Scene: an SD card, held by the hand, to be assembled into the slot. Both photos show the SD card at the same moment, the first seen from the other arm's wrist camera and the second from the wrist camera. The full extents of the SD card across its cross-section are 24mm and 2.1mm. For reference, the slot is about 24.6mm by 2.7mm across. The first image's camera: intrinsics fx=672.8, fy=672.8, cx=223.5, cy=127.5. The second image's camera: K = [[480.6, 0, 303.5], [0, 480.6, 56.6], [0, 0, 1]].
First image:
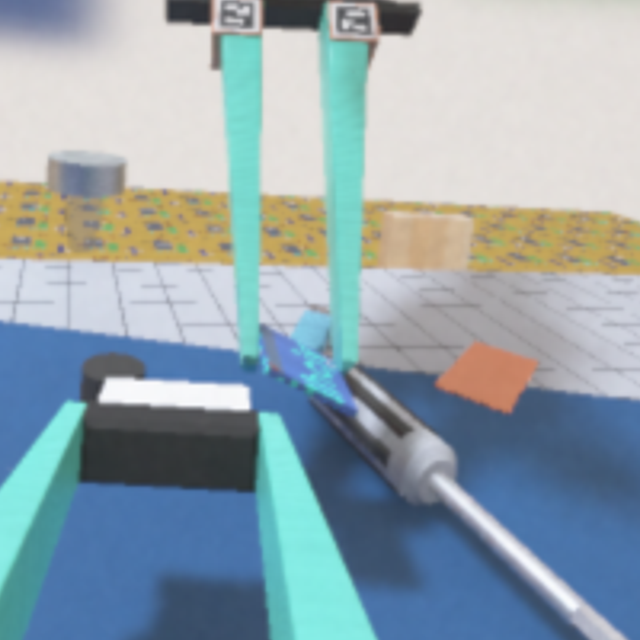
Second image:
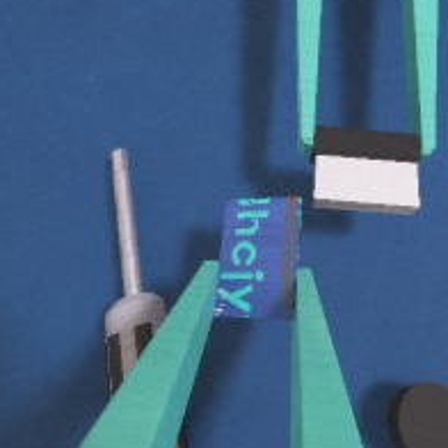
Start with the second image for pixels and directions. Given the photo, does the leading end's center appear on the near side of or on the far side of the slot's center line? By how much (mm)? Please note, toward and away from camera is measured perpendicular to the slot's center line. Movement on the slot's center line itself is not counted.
6 mm to the near side
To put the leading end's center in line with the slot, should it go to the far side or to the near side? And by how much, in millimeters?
6 mm to the far side
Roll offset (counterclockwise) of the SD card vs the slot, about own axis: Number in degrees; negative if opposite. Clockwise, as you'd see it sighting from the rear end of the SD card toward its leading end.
24
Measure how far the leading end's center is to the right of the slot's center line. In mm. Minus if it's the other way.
-31
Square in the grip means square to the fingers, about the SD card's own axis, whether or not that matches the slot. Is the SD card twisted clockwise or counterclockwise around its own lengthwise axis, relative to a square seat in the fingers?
Counterclockwise
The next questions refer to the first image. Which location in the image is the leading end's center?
(312, 392)
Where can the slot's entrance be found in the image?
(176, 404)
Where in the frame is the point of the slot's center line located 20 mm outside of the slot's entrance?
(180, 370)
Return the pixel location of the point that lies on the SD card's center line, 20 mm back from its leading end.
(300, 360)
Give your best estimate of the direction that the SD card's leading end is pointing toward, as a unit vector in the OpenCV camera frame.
[0.03, 0.03, -1.00]
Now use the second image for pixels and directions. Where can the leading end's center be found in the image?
(263, 199)
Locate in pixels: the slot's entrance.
(364, 206)
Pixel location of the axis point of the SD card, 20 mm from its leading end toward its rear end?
(256, 270)
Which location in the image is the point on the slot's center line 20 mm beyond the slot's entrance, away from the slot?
(364, 275)
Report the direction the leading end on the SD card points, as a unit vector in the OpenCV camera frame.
[0.05, -0.85, 0.53]
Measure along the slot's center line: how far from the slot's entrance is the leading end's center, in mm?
1 mm
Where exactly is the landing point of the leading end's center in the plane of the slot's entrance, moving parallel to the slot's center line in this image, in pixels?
(264, 194)
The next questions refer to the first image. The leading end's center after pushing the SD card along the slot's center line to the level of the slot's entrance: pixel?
(313, 394)
